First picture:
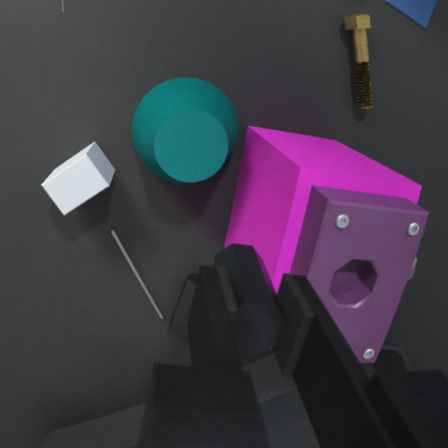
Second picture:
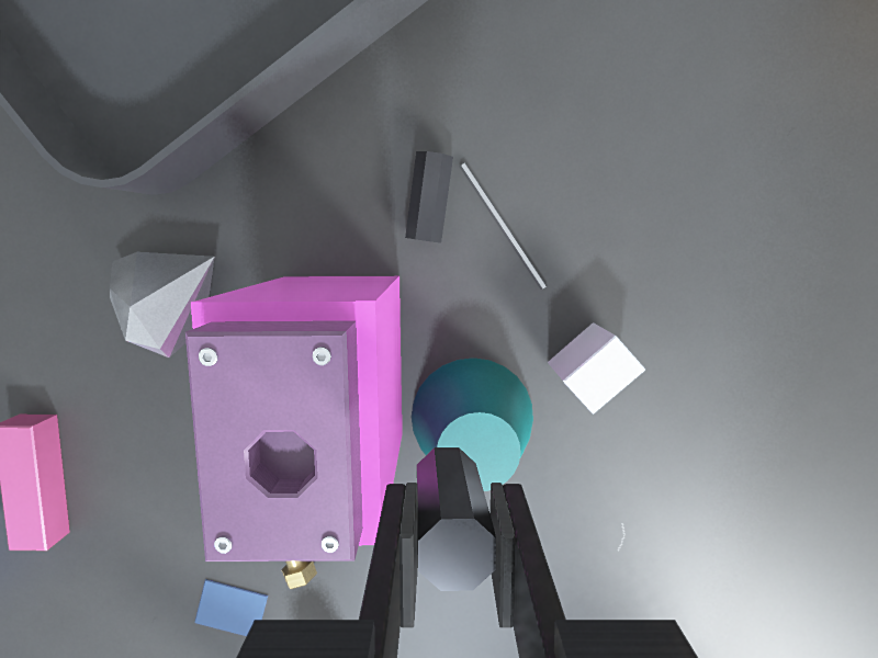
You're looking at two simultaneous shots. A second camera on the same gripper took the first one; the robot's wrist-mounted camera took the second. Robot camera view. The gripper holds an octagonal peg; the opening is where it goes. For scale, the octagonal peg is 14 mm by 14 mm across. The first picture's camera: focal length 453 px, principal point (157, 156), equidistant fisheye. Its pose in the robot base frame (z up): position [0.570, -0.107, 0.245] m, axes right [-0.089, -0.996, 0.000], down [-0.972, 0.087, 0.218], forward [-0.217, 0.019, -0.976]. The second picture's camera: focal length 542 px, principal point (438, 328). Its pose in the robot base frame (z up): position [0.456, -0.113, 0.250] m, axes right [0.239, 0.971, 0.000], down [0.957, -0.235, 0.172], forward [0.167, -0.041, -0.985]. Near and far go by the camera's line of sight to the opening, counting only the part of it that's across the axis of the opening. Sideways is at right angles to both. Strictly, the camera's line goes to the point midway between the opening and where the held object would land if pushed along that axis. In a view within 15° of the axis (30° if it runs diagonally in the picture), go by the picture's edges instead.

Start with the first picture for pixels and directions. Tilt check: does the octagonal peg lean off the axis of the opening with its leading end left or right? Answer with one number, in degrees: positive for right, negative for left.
1.9

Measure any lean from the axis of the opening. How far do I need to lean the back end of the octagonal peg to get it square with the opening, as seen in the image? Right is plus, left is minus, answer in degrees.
1.9°

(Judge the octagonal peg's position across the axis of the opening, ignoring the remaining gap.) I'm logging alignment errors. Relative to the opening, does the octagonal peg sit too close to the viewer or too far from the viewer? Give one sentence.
It sits too close to the viewer.

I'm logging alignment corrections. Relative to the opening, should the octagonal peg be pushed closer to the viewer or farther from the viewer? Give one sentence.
It should be pushed farther from the viewer.

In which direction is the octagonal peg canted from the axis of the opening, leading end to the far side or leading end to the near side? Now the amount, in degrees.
far side, 1.9°
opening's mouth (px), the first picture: (354, 284)
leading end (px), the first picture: (237, 266)
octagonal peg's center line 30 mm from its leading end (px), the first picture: (252, 323)
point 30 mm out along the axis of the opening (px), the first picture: (397, 337)
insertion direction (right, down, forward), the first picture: [0.00, -0.22, 0.98]
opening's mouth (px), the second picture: (280, 464)
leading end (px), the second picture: (446, 475)
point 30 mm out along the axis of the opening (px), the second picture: (233, 533)
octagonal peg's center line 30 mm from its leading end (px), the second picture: (456, 548)
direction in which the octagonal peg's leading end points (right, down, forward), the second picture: [-0.05, -0.17, 0.98]
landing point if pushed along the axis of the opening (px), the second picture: (446, 474)
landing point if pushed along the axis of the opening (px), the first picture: (237, 265)
